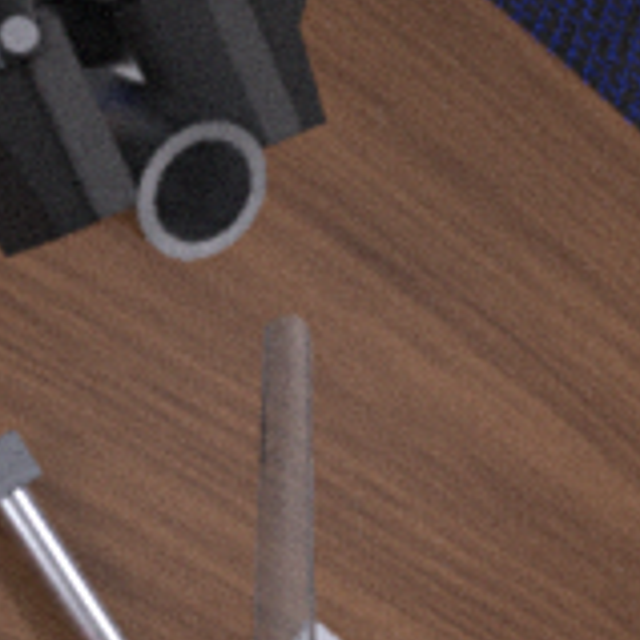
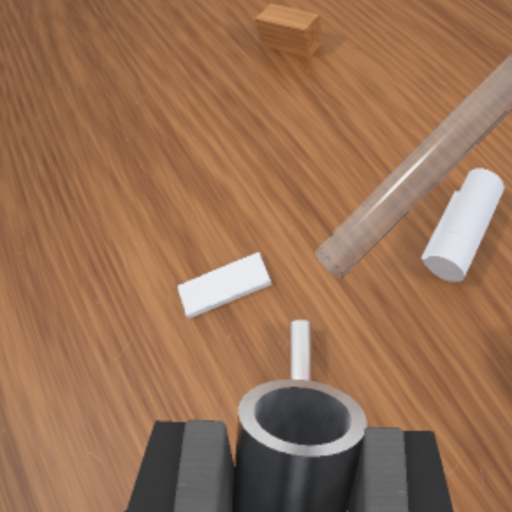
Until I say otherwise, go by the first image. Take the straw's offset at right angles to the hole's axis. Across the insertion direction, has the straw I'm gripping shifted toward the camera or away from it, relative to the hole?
It has shifted away from the camera.

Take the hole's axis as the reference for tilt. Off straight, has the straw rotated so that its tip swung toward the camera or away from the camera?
Away from the camera

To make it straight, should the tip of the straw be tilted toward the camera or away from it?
The tip should be tilted 25° toward the camera.

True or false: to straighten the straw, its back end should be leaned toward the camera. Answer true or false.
false

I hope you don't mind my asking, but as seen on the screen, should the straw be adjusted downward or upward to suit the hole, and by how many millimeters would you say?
Upward, 9 mm

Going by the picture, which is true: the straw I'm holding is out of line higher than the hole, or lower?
lower

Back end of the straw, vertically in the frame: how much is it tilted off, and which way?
25°, down
